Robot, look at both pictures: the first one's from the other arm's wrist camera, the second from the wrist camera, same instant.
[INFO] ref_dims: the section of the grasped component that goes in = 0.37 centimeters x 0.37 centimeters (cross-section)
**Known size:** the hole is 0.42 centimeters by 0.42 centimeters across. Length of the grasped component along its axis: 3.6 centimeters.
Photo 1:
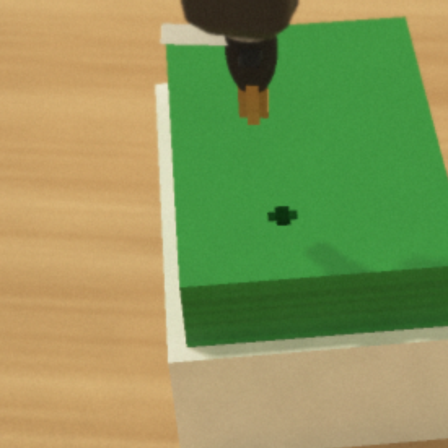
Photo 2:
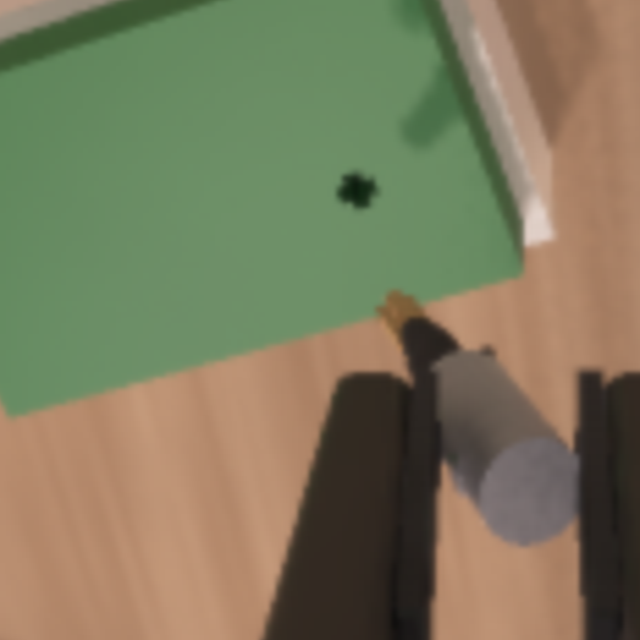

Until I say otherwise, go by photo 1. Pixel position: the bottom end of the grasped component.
(254, 113)
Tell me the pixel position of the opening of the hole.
(282, 215)
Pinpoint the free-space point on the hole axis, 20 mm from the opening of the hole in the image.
(277, 93)
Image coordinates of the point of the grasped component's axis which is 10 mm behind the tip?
(252, 64)
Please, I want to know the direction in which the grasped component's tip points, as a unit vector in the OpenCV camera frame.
[-0.02, 0.33, 0.94]
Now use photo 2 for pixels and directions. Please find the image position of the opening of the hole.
(357, 191)
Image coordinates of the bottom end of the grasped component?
(395, 307)
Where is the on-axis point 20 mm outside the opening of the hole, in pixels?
(341, 290)
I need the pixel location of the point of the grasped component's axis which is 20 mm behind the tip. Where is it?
(463, 400)
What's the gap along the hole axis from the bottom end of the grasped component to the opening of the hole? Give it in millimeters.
20.2 mm
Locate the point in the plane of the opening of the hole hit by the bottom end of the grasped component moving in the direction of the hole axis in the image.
(406, 206)
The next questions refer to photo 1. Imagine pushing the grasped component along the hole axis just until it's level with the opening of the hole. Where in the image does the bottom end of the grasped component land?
(261, 236)
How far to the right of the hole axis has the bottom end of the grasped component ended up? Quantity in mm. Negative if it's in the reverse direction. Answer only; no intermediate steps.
-3.1
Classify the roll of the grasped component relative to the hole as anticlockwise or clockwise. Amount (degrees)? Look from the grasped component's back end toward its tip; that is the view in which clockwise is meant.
Clockwise, 7°
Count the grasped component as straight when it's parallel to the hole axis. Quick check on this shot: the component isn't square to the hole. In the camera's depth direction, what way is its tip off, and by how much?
Away from the camera, 21°
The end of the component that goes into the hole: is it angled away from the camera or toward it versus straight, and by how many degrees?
Away from the camera, 21°
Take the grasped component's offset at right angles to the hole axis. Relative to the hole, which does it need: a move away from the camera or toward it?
away
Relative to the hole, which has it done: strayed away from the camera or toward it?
toward
